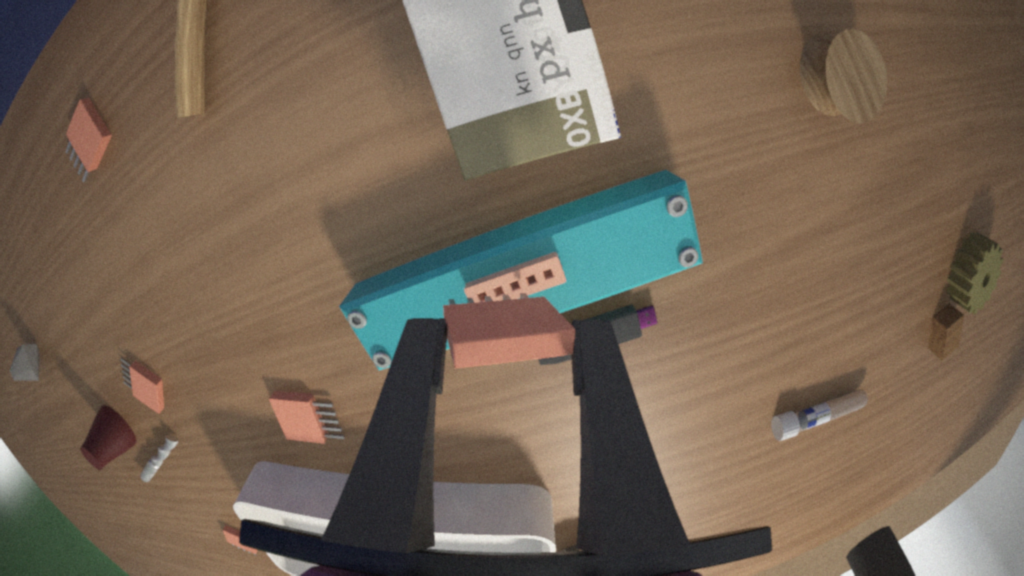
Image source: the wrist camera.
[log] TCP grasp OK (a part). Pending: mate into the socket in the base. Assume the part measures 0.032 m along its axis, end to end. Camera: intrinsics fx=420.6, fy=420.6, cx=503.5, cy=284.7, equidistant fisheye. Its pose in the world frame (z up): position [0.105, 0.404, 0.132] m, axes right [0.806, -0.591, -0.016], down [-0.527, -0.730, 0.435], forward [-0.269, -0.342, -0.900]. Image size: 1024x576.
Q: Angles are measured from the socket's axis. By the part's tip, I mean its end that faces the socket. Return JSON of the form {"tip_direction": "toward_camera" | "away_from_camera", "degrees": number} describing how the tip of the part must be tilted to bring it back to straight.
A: {"tip_direction": "toward_camera", "degrees": 8}
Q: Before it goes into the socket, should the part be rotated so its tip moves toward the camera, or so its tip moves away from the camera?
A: It should be rotated so its tip moves toward the camera.
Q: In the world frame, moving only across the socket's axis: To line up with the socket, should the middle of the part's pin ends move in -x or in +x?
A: +x
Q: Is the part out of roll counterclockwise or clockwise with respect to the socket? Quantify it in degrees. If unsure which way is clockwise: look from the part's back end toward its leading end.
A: clockwise, 22°
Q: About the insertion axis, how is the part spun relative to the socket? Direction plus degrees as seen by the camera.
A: CW 22°
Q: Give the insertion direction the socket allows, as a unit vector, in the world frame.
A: [0.00, 0.00, -1.00]
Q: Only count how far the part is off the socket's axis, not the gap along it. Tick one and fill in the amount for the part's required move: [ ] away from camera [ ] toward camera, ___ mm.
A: Toward camera, 1.8 mm
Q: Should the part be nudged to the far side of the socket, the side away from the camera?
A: No
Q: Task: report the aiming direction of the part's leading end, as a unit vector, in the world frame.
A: [-0.27, 0.04, -0.96]
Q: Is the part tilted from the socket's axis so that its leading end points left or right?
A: left
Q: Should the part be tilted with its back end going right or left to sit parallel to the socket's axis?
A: left
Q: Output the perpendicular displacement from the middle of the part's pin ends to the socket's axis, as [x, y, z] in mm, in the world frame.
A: [7.0, -3.4, 0.0]
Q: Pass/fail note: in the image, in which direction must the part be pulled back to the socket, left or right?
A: Right
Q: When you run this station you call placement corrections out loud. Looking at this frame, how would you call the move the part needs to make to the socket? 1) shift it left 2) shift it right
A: 2
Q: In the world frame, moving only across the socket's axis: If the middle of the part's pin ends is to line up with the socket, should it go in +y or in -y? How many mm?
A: -y, 3.4 mm
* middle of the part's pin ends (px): (487, 298)
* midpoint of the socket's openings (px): (514, 285)
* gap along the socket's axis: 5.4 mm
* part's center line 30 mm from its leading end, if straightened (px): (480, 362)
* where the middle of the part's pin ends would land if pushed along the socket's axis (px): (488, 289)
